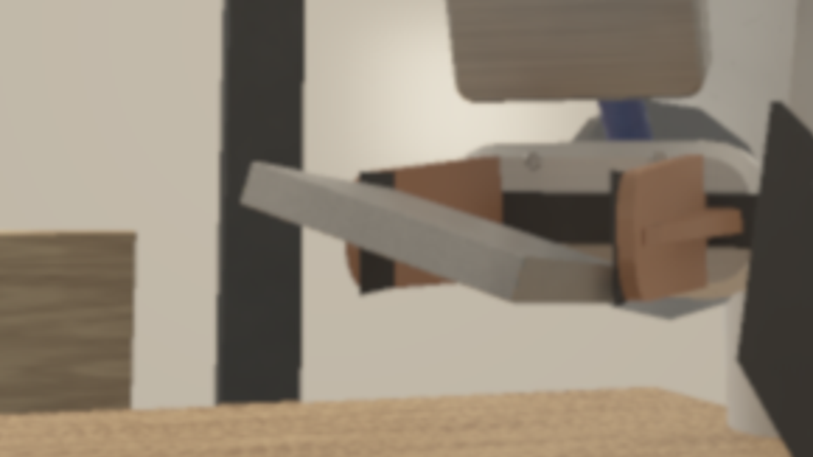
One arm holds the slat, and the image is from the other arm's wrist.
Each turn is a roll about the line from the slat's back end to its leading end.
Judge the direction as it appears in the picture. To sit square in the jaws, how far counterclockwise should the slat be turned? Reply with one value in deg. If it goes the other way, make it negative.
16.7
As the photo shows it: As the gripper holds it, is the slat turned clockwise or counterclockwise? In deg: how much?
16.7 deg clockwise
